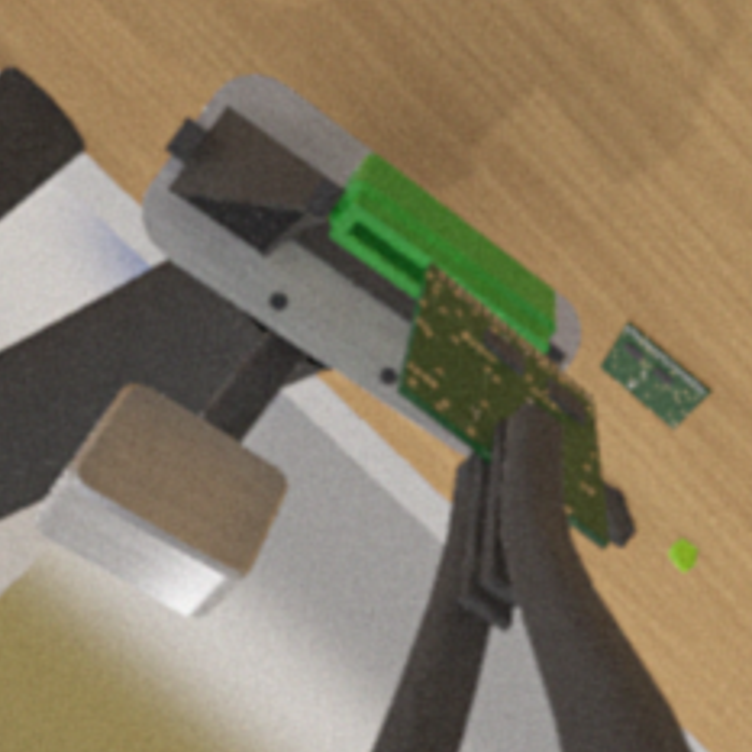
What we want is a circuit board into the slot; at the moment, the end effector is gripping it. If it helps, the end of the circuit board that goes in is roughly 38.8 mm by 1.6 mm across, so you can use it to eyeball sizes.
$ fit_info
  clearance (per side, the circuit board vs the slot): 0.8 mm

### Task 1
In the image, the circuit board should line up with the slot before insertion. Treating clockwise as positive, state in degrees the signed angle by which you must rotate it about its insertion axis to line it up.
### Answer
-3°
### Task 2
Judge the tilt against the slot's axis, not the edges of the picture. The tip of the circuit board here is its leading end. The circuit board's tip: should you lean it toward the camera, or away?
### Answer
toward
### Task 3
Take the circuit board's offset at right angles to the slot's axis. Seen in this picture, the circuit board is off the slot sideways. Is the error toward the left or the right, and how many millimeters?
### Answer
Toward the right, 13.5 mm
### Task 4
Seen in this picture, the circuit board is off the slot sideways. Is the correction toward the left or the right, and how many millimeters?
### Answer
Toward the left, 13.5 mm
